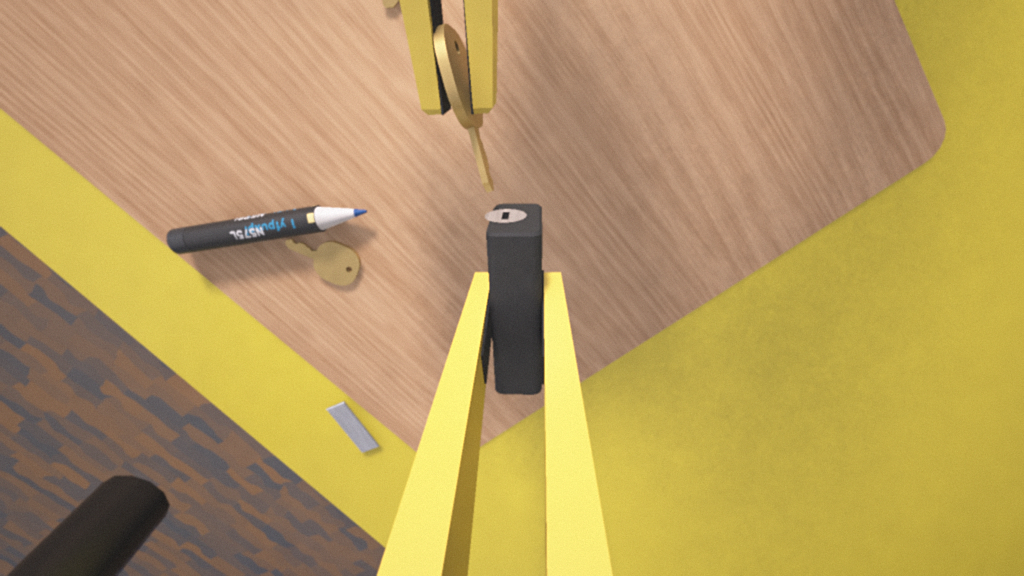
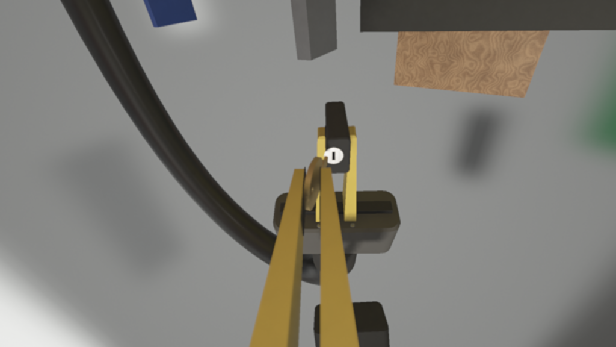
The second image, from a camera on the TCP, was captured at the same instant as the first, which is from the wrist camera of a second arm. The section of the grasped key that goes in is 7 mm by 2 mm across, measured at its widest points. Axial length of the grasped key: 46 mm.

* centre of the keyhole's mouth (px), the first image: (505, 215)
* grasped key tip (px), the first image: (490, 191)
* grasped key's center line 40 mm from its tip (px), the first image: (453, 53)
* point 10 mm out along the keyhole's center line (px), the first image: (504, 183)
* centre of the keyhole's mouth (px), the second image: (333, 155)
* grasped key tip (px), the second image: (326, 158)
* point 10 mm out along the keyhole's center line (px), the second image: (334, 164)
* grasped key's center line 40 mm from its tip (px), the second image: (309, 189)
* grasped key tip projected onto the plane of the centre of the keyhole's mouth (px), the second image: (326, 152)
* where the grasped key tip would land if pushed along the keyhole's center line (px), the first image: (491, 213)

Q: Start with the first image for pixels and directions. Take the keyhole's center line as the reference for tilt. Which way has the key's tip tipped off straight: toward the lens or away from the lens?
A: Toward the lens, by 12°.

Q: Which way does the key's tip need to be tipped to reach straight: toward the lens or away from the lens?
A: Away from the lens, by 12°.

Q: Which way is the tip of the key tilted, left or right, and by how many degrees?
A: Right, 12 degrees

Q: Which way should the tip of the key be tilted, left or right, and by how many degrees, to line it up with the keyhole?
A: Left, 12 degrees

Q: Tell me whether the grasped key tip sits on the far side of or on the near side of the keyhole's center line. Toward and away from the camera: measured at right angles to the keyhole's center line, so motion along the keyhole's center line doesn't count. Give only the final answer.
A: far side

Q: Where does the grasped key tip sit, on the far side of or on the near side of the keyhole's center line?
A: far side

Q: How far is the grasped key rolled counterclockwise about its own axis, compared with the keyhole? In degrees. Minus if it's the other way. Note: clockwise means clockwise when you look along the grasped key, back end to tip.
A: -4

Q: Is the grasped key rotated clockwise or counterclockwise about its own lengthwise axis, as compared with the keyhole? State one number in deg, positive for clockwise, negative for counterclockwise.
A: 4

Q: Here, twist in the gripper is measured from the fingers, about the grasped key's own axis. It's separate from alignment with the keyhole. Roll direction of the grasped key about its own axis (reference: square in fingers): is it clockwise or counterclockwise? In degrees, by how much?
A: clockwise, 6°
